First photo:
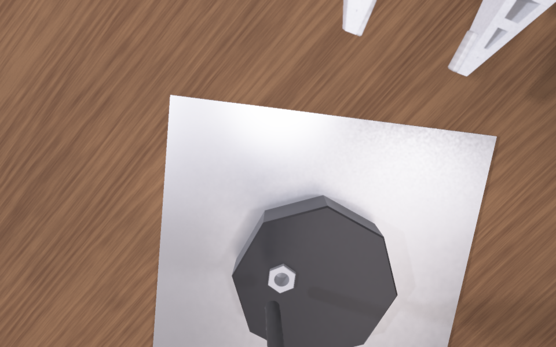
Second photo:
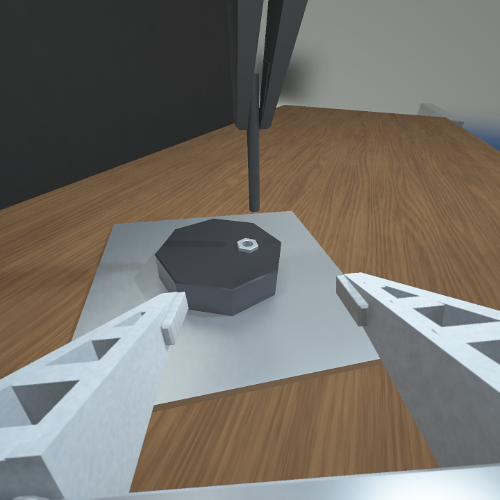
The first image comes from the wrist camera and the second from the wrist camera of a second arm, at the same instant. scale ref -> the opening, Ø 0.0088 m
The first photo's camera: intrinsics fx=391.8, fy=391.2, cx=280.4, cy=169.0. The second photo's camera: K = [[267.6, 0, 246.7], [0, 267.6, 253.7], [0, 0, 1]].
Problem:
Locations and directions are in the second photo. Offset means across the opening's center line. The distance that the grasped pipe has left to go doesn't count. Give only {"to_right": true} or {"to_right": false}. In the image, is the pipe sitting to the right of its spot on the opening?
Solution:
{"to_right": true}

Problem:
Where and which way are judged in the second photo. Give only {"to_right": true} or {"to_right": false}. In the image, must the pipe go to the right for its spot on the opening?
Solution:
{"to_right": false}

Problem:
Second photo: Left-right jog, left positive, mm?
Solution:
4.3 mm

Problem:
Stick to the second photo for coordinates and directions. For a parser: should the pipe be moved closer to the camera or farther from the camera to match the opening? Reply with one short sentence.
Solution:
It should be moved closer to the camera.

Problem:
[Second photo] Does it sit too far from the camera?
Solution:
Yes.

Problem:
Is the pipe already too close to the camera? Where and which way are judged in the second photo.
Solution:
No

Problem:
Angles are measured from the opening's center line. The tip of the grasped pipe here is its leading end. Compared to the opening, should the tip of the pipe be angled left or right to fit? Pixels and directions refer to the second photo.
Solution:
Left.

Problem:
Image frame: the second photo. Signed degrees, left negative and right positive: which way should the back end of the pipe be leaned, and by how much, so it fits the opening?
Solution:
+3.7°
